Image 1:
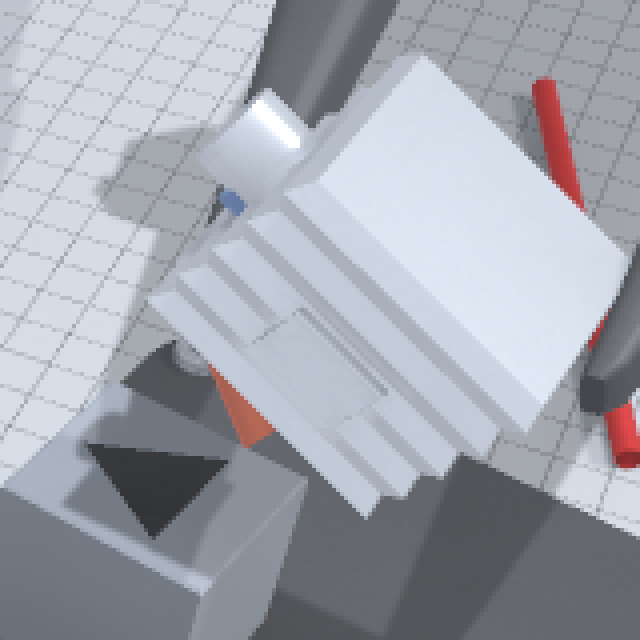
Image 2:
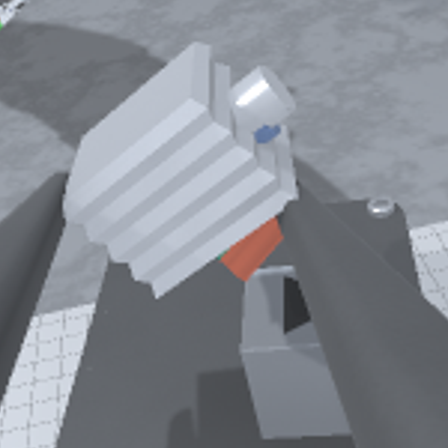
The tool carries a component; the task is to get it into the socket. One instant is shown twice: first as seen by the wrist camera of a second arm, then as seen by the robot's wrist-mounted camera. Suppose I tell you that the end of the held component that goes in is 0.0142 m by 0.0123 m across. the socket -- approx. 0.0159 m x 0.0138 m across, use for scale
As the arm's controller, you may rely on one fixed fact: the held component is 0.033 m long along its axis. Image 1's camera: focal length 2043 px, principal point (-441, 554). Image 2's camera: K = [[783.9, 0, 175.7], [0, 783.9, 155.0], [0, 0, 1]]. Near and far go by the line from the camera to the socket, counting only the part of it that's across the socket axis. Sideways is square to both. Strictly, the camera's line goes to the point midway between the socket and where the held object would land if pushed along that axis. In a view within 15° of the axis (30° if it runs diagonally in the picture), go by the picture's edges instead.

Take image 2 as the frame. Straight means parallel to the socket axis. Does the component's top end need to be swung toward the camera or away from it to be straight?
The top end needs to be swung toward the camera.

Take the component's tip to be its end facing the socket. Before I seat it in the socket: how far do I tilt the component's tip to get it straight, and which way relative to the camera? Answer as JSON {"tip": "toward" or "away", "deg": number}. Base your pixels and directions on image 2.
{"tip": "away", "deg": 4}

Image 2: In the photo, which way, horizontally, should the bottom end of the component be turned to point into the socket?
Left

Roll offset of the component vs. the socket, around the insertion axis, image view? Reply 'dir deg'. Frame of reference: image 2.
ccw 5

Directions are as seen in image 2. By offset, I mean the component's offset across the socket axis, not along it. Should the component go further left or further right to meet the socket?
right

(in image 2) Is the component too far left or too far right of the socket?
left

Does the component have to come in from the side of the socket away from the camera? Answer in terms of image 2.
No

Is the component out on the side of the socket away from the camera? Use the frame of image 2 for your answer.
No

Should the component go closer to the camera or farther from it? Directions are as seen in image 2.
Farther
